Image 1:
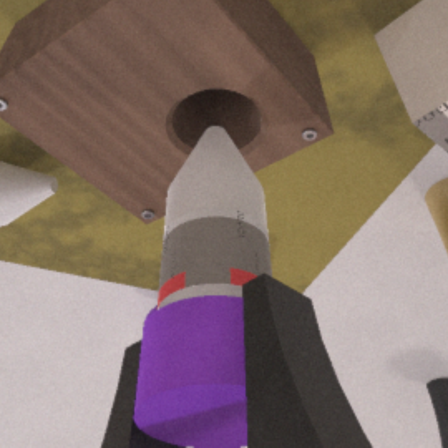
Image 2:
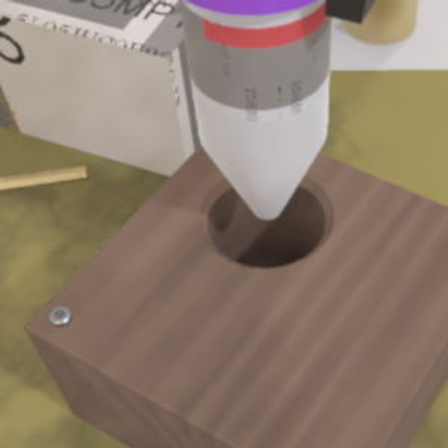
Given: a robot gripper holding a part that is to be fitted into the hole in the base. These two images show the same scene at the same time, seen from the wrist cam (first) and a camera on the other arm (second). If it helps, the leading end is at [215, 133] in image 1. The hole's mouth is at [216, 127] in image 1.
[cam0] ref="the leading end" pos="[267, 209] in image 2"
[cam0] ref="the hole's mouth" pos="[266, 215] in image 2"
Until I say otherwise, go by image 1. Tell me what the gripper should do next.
It's lined up and straight, so guide it straight in.
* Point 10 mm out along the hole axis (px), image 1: [217, 152]
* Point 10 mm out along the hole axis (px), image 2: [264, 182]
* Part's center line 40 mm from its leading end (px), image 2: [258, 47]
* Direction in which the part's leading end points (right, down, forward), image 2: [0.00, 0.53, 0.85]
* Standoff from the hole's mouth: 2 mm
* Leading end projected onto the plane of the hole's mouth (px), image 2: [267, 216]
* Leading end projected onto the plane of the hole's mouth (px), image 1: [215, 127]
